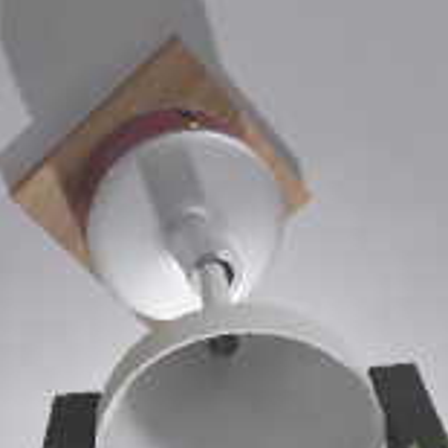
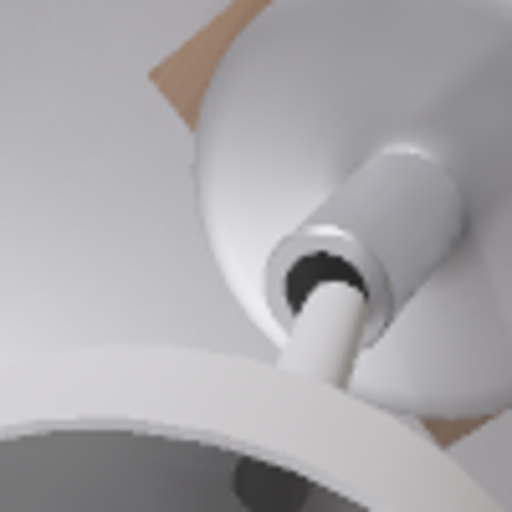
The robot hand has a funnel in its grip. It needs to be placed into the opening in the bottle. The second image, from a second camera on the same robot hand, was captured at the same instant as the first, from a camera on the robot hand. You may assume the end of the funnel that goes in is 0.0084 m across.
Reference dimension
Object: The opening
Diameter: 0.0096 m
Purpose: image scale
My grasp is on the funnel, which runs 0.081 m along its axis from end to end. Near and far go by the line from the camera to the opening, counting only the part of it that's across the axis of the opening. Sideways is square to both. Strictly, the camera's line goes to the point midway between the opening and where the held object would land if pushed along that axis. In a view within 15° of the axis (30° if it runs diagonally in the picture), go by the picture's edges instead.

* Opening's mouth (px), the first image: [216, 276]
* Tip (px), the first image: [212, 274]
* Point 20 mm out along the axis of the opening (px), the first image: [238, 310]
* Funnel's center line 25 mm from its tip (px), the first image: [219, 319]
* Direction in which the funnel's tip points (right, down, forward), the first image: [-0.04, -0.48, 0.88]
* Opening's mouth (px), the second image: [326, 293]
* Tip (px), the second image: [337, 311]
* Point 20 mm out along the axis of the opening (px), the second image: [254, 371]
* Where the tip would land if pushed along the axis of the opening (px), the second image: [341, 307]
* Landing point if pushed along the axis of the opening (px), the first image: [210, 272]
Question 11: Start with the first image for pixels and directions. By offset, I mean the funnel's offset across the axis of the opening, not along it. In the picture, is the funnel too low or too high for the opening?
It's too high in the picture.
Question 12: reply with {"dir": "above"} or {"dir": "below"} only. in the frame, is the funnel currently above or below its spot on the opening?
{"dir": "above"}
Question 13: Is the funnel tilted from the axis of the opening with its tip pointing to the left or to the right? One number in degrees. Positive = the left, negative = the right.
-11
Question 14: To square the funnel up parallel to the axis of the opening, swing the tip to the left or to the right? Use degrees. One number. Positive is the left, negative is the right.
11
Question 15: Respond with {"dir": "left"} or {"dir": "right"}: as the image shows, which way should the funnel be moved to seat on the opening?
{"dir": "right"}
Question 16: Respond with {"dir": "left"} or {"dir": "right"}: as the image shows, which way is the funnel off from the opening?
{"dir": "left"}
